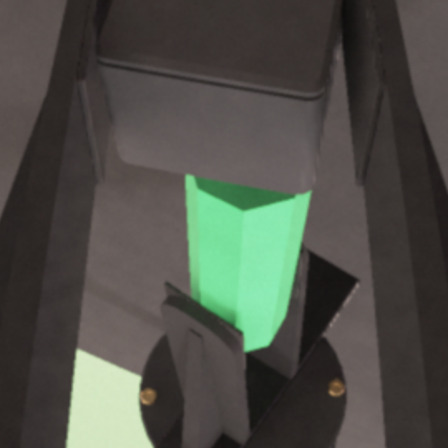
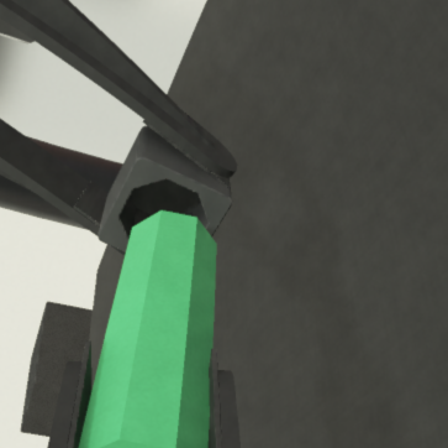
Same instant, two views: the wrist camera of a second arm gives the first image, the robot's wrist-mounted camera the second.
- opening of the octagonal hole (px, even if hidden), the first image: (233, 98)
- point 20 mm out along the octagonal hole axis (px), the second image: (160, 262)
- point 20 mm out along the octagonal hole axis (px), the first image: (235, 170)
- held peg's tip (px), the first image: (250, 153)
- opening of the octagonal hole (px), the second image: (163, 219)
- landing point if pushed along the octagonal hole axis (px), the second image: (173, 216)
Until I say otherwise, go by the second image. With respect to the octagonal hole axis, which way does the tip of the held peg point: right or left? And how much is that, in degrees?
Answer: right, 3°
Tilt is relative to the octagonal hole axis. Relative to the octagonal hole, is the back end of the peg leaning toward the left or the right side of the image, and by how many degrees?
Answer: Toward the left side, 3 degrees
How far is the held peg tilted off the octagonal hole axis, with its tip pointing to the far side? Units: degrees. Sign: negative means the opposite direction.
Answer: -1
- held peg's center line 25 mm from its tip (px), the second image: (161, 317)
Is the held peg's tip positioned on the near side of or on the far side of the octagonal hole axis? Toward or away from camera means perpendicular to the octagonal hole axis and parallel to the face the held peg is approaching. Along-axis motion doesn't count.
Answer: near side
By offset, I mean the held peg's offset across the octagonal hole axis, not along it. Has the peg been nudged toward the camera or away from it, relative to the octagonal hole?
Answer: Toward it
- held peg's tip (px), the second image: (171, 250)
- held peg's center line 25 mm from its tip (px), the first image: (245, 227)
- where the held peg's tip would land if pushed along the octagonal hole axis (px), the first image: (250, 91)
